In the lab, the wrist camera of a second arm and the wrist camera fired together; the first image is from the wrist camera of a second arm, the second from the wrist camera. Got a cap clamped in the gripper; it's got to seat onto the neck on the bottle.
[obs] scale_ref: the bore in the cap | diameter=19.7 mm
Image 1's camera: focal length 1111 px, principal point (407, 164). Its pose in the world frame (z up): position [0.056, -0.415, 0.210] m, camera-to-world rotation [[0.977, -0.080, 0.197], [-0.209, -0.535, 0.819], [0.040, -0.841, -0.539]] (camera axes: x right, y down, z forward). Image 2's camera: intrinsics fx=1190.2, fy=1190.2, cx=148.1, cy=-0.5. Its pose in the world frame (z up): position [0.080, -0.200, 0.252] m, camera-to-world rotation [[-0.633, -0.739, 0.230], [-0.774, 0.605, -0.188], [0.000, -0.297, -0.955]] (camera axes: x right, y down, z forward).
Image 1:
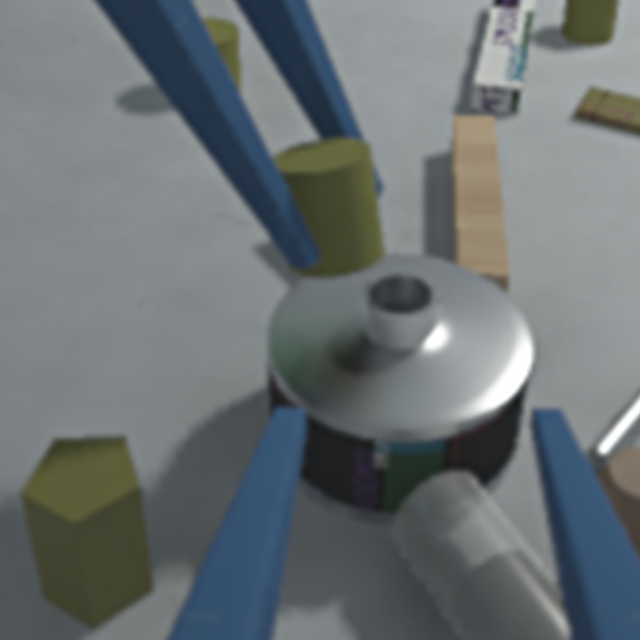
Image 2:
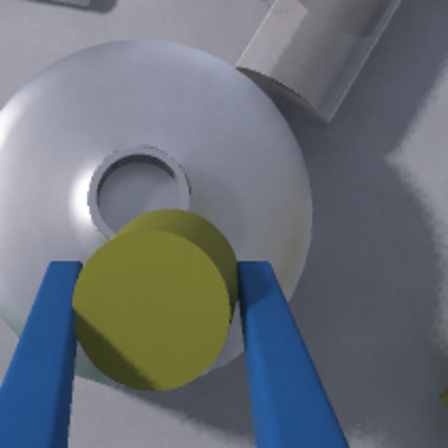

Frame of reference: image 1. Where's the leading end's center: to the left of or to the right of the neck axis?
Left
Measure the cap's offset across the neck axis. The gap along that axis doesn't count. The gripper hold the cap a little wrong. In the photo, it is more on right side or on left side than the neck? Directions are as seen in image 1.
Left side
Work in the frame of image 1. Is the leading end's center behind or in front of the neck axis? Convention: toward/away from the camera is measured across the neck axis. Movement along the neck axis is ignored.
Behind
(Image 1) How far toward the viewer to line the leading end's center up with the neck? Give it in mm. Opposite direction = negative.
+2.2
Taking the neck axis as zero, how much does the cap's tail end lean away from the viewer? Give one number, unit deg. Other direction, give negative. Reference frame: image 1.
+13
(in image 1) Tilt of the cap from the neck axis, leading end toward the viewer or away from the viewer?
Toward
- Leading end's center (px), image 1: (336, 257)
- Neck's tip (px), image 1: (401, 293)
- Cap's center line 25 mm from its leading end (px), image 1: (321, 156)
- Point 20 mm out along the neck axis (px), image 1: (404, 225)
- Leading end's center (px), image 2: (170, 278)
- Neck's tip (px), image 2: (139, 196)
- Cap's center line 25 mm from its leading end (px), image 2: (150, 309)
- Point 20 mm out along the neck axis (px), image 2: (138, 179)
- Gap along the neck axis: 8.5 mm
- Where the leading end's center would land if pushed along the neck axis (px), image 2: (169, 282)
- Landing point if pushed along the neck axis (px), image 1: (336, 286)
